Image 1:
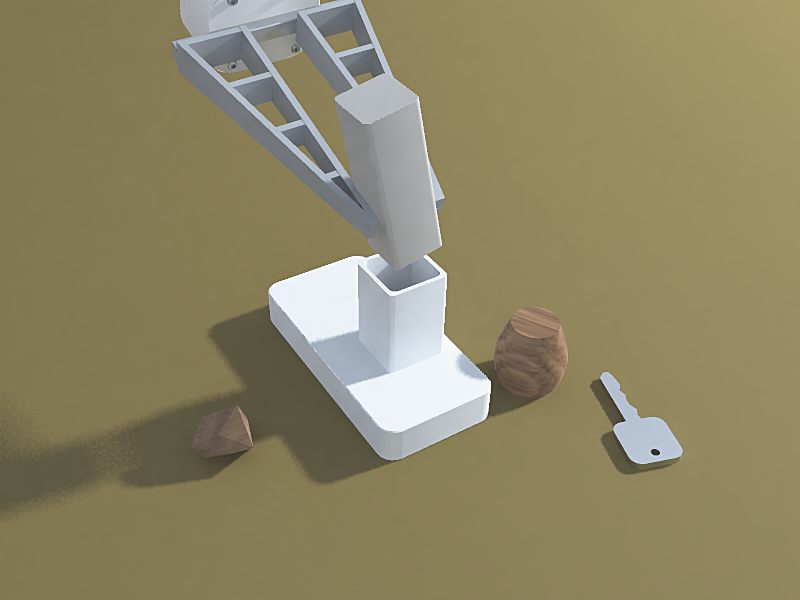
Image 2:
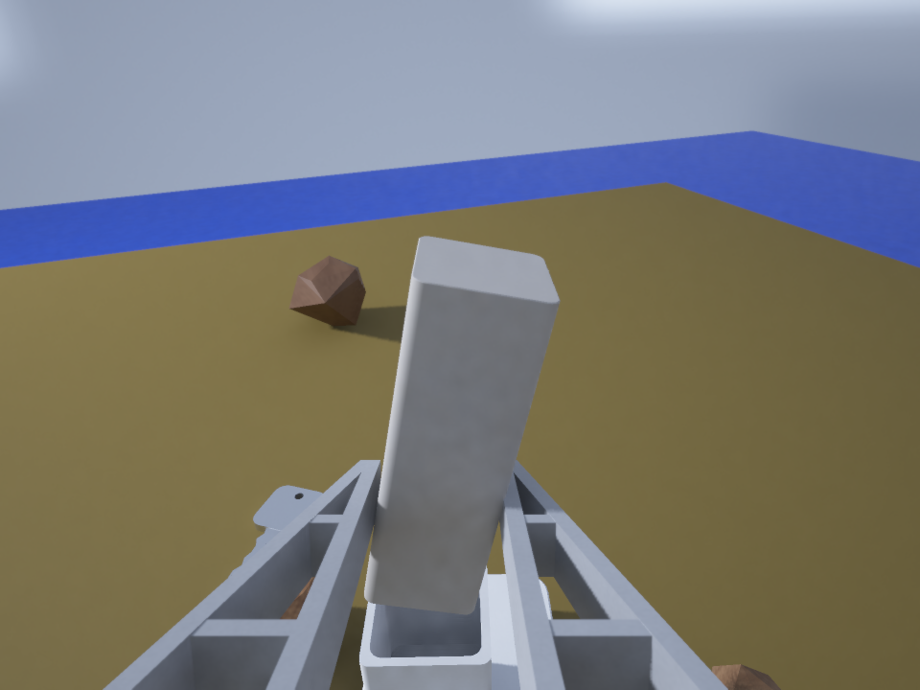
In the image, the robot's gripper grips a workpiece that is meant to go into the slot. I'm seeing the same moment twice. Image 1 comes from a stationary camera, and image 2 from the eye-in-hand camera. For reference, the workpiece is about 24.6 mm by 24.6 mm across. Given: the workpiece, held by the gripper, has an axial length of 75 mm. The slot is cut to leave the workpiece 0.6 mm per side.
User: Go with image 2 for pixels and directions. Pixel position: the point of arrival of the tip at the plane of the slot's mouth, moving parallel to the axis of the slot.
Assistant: (425,603)

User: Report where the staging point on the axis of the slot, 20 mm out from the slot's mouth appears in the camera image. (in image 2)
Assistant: (422,548)

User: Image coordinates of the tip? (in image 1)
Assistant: (404,243)

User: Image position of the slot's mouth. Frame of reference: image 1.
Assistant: (402,268)

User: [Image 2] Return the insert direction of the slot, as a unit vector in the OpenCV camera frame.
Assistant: [0.03, 0.88, 0.48]

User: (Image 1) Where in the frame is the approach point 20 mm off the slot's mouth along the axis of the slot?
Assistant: (402,230)

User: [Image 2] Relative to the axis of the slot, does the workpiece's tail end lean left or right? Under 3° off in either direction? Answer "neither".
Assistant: right

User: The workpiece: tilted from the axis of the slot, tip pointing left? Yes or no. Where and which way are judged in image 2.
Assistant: yes

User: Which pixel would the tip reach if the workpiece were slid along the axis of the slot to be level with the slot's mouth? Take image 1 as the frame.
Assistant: (404,269)

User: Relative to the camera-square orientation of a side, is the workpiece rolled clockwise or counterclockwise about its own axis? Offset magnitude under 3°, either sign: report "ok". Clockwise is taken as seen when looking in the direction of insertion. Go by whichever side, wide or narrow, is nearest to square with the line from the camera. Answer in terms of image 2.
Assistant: counterclockwise

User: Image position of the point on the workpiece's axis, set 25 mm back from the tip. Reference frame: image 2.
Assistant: (439,482)

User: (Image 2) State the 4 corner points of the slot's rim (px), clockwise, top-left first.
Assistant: (381,565), (479,563), (482,655), (367,658)

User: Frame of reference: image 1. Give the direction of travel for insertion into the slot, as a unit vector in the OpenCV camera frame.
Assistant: [-0.02, 0.78, 0.63]

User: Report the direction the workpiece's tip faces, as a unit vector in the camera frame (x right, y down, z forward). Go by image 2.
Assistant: [-0.18, 0.88, 0.45]

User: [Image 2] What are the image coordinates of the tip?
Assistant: (422,564)

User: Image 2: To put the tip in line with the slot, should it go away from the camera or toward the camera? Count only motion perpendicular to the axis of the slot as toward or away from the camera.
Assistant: toward

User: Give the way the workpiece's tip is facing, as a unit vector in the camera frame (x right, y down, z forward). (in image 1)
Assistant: [0.15, 0.68, 0.71]

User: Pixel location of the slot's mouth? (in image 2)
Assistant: (427,607)

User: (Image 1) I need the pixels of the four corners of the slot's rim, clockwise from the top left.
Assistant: (361,262), (410,245), (442,274), (392,293)

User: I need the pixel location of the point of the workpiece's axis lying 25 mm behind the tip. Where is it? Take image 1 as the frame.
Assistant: (395,199)

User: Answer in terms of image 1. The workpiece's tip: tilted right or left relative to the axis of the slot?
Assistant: right
